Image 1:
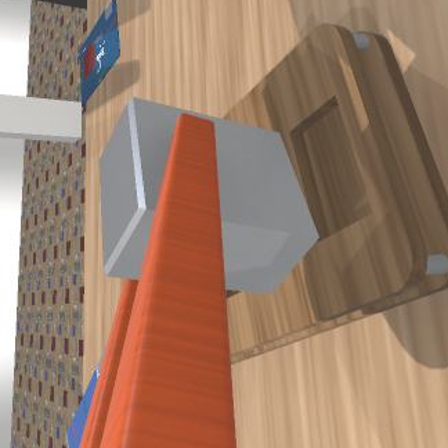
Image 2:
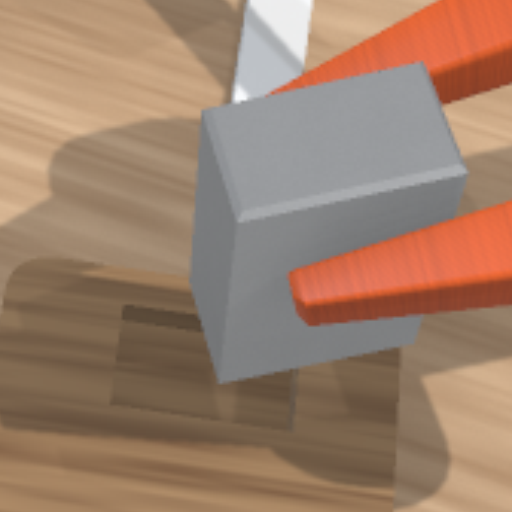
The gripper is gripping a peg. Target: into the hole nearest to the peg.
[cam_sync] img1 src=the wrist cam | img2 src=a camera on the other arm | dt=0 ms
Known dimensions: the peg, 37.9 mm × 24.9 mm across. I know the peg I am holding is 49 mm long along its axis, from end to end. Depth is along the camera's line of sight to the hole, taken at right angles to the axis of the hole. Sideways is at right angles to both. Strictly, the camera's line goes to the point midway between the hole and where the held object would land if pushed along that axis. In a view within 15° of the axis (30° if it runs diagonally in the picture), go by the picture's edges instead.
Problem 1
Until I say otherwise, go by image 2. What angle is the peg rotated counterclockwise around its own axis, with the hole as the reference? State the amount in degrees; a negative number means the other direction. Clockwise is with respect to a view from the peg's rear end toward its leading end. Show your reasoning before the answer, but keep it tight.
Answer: Across its leading end, its midline runs from (209, 334) to (388, 297)
Matched to the hole, that would run from (207, 311) to (391, 321)
So it's rolled about 18° counterclockwise
Answer: 18

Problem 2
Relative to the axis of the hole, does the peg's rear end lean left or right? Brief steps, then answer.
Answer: Leading end at (298, 316)
30 mm back along its center line: (318, 212)
If it were straight, that would be at (344, 214)
The difference has a component of 24.8 px left
At about 5.68 px/mm, that's 24.8 / 5.68 = 4.4 mm
Its rear end leans asin(4.4 / 30) = 8° that way, so its leading end points right
Answer: left
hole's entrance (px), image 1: (326, 168)
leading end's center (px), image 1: (279, 210)
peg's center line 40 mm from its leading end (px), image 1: (148, 186)
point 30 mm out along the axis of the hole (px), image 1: (246, 164)
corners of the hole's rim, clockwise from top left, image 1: (289, 131), (335, 94), (371, 213), (317, 242)
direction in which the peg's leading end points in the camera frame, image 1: [0.88, 0.24, 0.41]
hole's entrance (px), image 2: (206, 366)
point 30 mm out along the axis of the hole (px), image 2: (239, 278)
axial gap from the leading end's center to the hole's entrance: 21.8 mm
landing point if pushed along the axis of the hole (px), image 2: (270, 377)
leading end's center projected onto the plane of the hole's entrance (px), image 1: (337, 210)

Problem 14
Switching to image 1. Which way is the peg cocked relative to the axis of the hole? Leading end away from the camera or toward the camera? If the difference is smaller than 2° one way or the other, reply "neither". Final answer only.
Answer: toward
